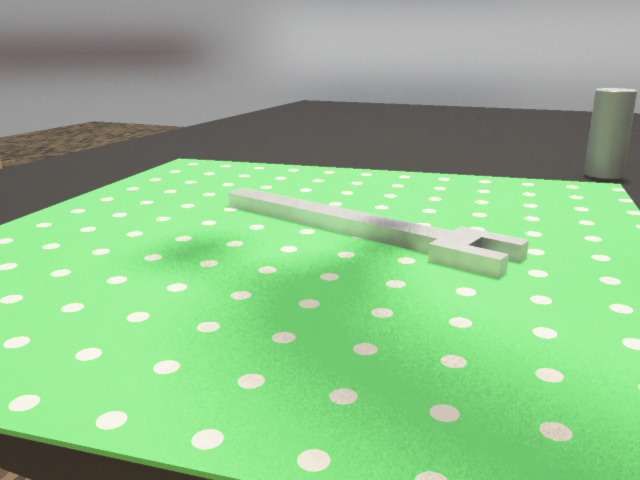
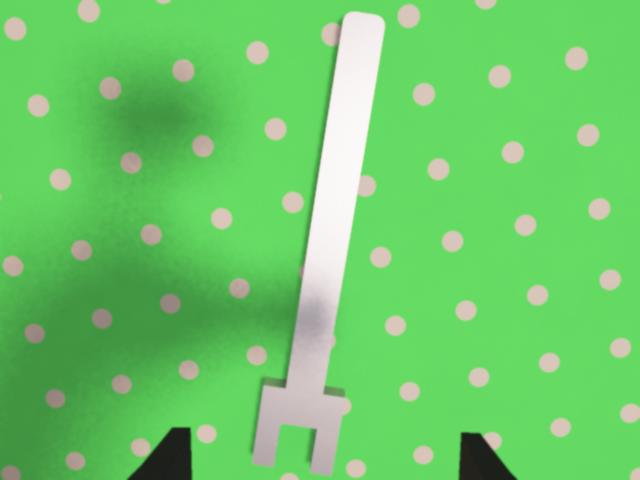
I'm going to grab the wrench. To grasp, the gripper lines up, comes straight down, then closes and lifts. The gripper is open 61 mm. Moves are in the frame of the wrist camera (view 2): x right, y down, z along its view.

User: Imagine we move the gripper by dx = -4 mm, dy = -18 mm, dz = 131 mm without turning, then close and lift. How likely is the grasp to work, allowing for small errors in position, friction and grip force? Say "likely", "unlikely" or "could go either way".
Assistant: could go either way

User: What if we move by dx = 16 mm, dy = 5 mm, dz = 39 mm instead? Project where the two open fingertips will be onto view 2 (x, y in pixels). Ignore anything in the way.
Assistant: (274, 438) and (479, 441)

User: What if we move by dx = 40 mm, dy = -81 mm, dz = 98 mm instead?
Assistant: (345, 174) and (498, 176)
